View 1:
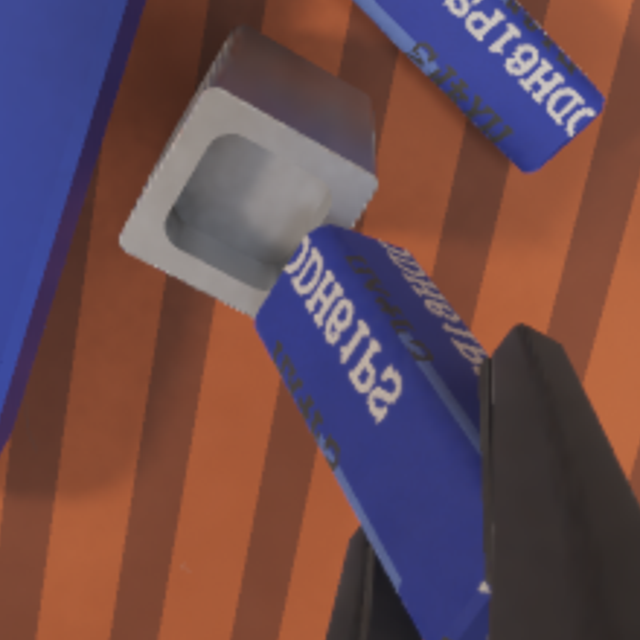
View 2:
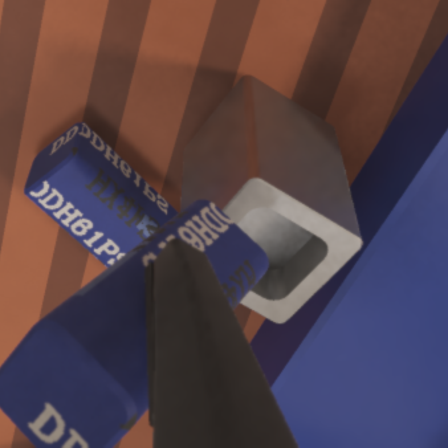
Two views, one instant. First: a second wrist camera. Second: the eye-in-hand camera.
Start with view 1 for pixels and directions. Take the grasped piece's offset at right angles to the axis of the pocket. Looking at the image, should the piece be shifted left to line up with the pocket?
Yes

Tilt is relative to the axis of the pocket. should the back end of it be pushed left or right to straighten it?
left

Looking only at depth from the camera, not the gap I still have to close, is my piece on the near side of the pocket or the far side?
It's on the far side.

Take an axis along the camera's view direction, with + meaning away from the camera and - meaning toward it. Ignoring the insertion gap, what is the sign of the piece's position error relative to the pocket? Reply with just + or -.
+

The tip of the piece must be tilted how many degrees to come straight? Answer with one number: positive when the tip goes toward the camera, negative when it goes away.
-11°
